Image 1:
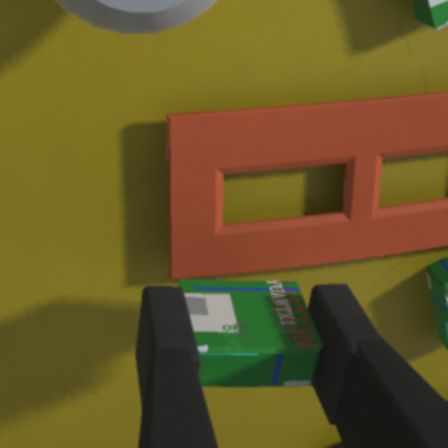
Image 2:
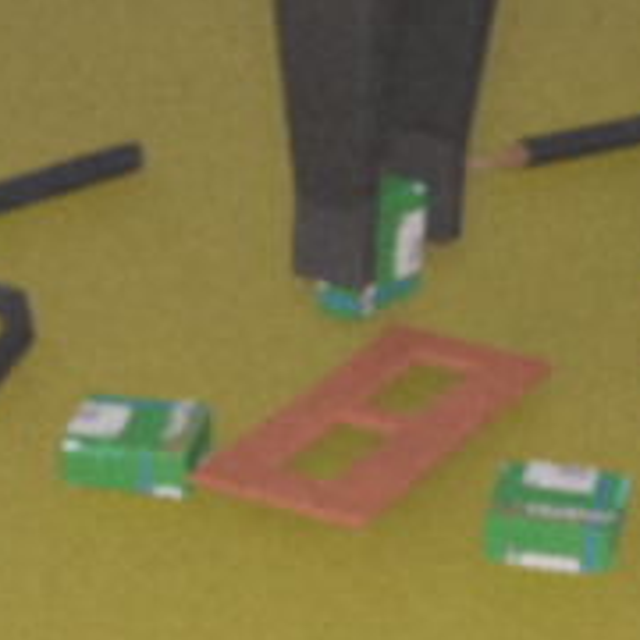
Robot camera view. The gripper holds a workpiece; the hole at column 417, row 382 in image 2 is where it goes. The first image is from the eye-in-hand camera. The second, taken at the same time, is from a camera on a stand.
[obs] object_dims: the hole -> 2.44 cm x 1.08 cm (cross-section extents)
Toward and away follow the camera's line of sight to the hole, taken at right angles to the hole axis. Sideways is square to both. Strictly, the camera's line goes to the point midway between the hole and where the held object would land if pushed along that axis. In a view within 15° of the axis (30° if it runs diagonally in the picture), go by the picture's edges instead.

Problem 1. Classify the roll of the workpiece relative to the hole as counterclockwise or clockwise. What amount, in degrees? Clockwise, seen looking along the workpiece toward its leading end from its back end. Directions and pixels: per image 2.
6 degrees clockwise

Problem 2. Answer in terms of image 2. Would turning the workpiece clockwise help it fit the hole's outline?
No.

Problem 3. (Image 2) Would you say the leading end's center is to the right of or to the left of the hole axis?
Left

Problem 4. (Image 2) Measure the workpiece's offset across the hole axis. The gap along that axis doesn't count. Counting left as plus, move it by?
-10.0 mm

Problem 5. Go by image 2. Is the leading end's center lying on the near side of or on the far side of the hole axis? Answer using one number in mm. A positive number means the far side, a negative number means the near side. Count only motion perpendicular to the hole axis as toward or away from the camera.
17.3

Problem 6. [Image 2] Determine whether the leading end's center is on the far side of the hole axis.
Yes

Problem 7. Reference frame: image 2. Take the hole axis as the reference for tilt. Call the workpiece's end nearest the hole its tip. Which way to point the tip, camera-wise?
Away from the camera.

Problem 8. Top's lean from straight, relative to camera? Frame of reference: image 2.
3° away from the camera.

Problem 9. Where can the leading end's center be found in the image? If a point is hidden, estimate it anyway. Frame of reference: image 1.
[235, 297]

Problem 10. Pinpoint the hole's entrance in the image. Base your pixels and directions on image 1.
[286, 196]

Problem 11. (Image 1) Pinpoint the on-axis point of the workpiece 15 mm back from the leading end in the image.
[246, 343]

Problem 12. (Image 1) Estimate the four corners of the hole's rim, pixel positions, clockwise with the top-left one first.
[224, 175], [347, 164], [343, 215], [223, 227]

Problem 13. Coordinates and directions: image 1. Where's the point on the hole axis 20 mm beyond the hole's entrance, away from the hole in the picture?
[317, 244]

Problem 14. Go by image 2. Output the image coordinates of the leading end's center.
[367, 304]

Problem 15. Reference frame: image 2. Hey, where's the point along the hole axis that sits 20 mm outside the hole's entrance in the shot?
[422, 283]

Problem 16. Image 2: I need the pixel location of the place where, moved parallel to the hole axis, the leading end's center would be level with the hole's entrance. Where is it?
[366, 341]

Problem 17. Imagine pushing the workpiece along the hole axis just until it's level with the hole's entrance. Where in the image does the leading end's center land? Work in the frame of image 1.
[227, 277]
